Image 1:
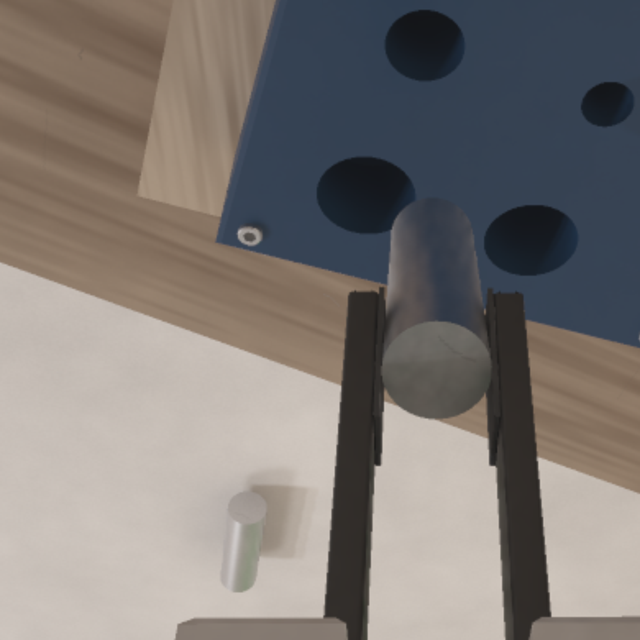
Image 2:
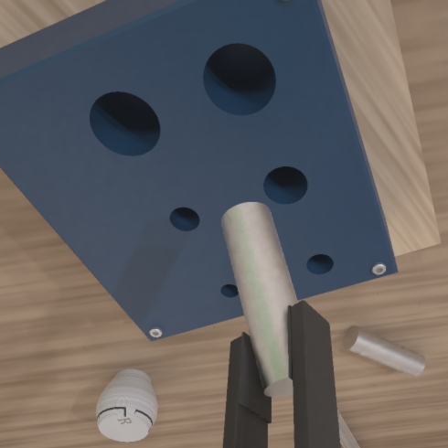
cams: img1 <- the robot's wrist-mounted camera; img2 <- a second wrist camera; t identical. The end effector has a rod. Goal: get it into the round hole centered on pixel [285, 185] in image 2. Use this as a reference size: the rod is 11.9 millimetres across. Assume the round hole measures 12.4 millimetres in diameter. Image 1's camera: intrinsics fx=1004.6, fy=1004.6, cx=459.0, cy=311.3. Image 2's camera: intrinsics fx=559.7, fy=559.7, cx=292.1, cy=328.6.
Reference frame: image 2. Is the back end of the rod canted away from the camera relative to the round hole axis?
Yes
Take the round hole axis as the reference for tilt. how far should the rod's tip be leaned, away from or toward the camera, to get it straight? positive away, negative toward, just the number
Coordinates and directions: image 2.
+16.9°
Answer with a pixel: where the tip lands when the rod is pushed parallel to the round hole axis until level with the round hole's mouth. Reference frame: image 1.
(431, 123)
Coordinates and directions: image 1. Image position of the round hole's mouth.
(425, 46)
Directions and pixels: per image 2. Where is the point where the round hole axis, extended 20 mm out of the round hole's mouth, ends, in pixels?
(287, 230)
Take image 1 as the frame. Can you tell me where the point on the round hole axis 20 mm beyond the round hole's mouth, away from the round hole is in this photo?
(424, 121)
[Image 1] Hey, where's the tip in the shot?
(432, 236)
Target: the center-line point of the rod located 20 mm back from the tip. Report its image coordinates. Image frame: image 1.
(434, 290)
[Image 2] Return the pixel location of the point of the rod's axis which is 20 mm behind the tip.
(266, 292)
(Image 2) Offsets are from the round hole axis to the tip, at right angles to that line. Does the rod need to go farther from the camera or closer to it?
Farther from the camera, by 10 mm.
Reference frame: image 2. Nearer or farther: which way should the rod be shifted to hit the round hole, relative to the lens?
Farther
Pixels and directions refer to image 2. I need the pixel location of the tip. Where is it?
(246, 218)
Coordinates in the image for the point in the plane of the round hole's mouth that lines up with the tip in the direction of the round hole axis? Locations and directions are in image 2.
(248, 153)
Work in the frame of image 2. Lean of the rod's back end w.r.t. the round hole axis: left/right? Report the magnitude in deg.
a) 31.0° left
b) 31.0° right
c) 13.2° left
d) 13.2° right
d
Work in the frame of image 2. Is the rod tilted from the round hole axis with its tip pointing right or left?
Left
